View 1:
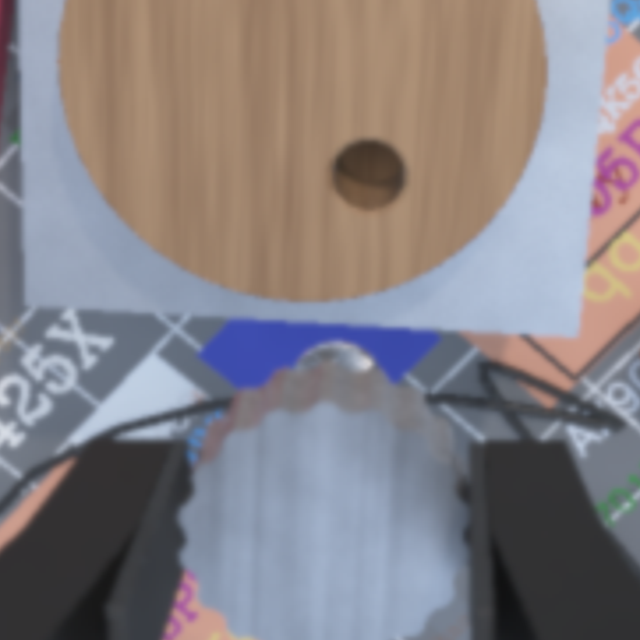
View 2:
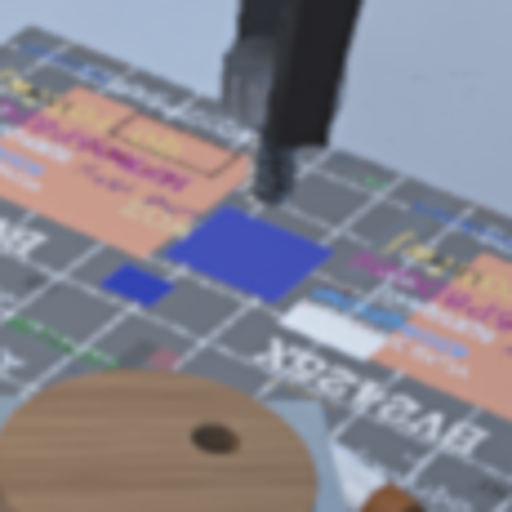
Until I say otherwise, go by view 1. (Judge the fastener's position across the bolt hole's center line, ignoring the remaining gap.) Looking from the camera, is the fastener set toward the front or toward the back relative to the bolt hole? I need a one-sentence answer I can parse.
It is set toward the back.

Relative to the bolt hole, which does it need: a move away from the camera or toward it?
toward

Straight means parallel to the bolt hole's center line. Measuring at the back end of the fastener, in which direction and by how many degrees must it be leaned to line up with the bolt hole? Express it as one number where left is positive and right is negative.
+2°

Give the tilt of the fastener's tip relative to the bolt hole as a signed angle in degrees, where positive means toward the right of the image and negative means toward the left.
-2°

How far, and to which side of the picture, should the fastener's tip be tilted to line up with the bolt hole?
2° to the right
